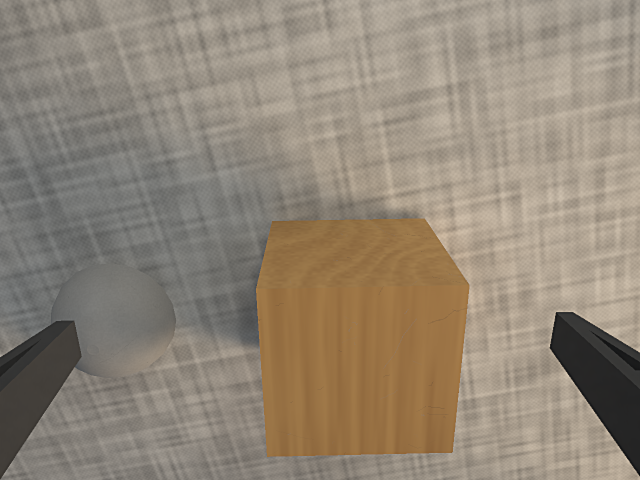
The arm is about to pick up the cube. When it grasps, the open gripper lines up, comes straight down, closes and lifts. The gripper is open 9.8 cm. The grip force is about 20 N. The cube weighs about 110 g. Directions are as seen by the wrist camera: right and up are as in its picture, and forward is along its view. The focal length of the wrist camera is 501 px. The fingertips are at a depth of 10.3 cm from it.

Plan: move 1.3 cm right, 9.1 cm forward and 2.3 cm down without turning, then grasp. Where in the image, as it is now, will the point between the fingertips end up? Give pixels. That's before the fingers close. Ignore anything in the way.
[350, 348]

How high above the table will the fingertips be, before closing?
1.2 cm

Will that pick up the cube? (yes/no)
yes

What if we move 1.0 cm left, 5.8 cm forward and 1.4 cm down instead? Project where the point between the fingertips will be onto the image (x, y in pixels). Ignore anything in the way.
[288, 344]

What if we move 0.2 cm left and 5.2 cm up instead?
[309, 82]

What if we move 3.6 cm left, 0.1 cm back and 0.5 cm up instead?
[139, 309]

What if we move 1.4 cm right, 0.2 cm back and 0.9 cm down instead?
[386, 378]
